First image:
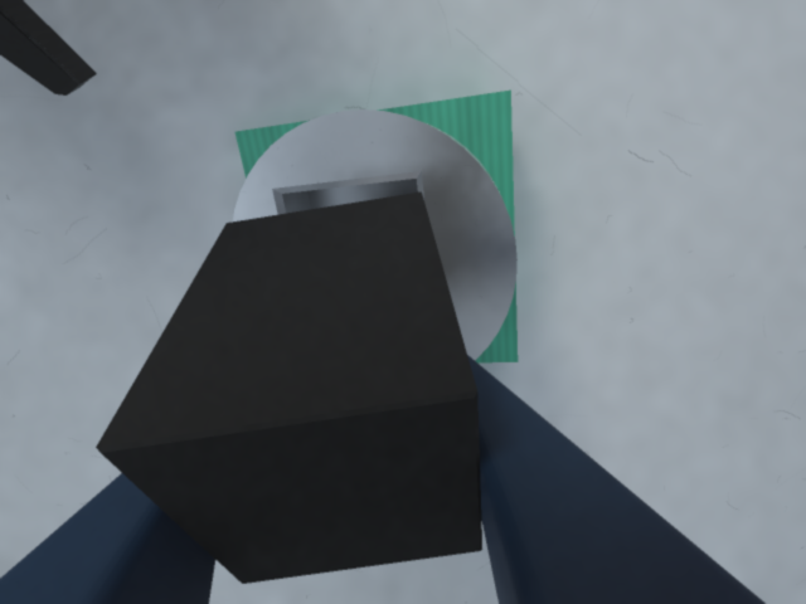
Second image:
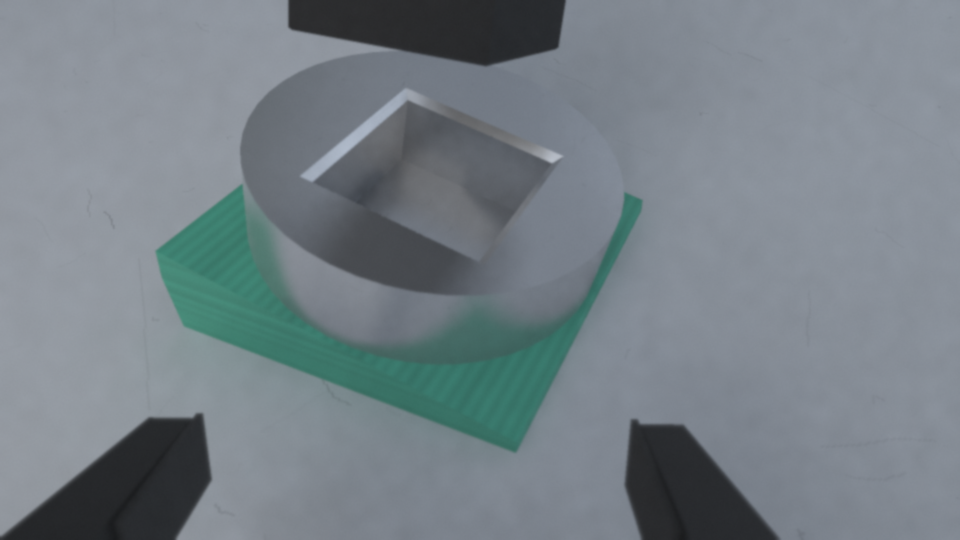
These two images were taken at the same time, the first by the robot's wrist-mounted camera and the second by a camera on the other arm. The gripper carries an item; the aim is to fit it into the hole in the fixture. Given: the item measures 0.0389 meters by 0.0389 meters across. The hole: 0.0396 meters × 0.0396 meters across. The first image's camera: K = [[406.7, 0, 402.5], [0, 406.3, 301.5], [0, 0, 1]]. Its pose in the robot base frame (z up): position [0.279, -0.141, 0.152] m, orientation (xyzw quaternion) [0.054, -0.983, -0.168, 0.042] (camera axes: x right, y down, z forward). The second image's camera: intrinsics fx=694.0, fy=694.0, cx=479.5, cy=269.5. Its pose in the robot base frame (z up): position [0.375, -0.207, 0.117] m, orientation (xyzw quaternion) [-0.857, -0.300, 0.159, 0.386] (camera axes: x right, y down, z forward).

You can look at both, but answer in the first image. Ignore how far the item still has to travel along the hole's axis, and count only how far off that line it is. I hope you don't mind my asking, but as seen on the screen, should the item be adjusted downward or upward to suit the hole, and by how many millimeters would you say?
Downward, 1 mm

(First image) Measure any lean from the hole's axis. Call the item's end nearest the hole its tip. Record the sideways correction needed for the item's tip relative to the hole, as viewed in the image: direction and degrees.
Right, 14°

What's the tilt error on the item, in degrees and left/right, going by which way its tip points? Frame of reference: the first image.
14° left

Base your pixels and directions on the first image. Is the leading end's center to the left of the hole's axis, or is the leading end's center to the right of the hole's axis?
Right

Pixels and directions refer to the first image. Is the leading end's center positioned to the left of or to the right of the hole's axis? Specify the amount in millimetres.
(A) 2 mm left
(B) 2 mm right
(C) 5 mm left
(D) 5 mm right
D

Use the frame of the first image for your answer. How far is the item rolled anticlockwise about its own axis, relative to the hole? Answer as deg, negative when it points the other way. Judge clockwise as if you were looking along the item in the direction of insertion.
0

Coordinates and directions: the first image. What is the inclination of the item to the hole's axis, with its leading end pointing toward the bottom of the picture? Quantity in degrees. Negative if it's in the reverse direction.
-17

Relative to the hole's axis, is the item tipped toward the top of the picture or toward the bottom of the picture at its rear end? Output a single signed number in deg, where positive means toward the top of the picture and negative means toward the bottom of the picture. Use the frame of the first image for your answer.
-17

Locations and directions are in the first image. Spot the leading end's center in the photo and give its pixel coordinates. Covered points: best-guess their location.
[345, 285]

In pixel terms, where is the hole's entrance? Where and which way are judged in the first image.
[356, 256]

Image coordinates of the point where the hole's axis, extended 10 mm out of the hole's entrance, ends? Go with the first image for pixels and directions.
[346, 265]

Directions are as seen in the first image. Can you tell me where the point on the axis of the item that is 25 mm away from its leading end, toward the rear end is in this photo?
[340, 367]

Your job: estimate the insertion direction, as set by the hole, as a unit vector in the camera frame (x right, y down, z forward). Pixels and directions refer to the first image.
[0.17, -0.36, 0.92]

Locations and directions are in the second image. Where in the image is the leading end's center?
[433, 40]

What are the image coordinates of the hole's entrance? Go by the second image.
[440, 165]

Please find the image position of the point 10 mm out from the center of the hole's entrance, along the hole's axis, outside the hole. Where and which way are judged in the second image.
[446, 128]

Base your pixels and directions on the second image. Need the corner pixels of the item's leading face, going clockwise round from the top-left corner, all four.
[291, 30], [396, 22], [555, 49], [485, 66]

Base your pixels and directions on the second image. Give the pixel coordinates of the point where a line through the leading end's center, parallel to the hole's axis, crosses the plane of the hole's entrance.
[418, 156]

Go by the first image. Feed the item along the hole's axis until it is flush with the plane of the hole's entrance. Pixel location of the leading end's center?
[374, 254]

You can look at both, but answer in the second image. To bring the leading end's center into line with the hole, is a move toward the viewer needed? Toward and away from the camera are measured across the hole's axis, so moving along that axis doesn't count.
Yes

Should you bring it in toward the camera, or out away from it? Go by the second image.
In toward the camera
